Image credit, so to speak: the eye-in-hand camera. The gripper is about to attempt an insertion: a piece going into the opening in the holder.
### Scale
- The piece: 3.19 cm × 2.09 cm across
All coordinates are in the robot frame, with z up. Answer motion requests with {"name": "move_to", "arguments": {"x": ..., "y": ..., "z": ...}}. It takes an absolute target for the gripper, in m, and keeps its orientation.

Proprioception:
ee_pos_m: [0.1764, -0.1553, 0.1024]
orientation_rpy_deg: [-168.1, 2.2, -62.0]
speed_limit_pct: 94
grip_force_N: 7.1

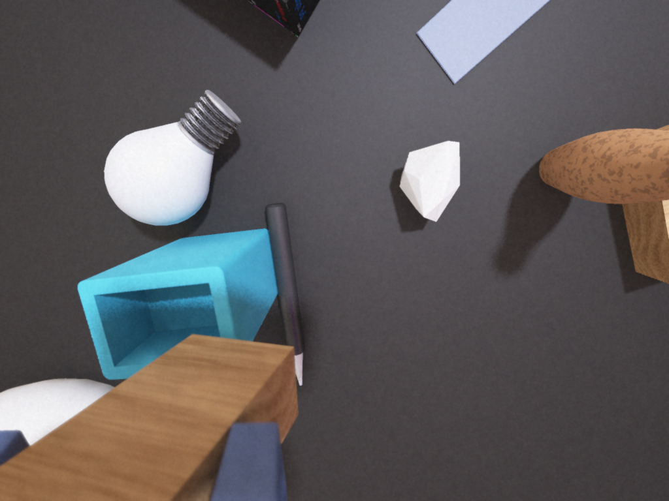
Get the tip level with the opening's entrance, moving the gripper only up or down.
{"name": "move_to", "arguments": {"x": 0.1764, "y": -0.1553, "z": 0.0973}}

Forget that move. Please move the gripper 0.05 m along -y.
{"name": "move_to", "arguments": {"x": 0.1764, "y": -0.2053, "z": 0.1024}}
